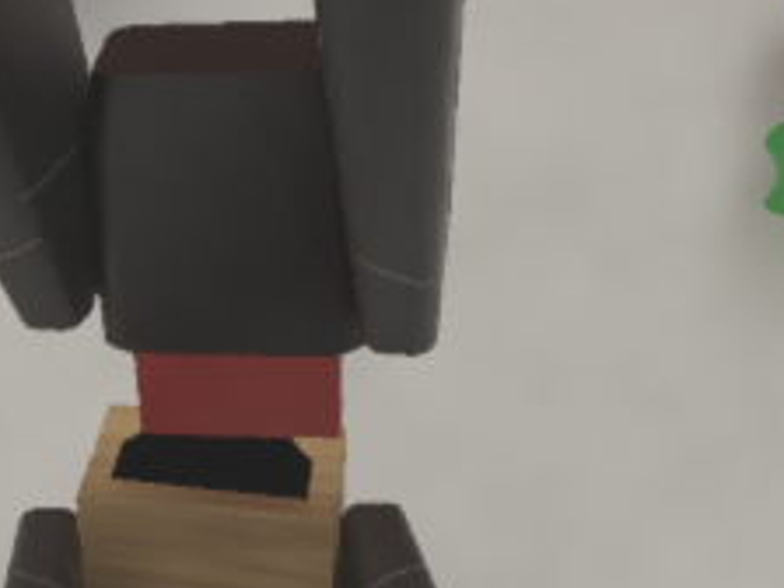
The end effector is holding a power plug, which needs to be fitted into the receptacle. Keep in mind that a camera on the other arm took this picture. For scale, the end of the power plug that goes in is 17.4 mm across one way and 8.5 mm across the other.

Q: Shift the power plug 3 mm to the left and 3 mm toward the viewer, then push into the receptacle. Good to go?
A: Not yet. That move goes the wrong way. Swing the power plug's back end 3 degrees to the right, pivoting on its tip. Twist it 2 degrees clockwise, as seen from its back end. Shift the power plug 3 mm to the left and 3 mm away from the viewer. Then push it straight in.
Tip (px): (245, 409)
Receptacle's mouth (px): (214, 457)
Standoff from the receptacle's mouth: 8 mm
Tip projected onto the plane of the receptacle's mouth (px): (245, 477)
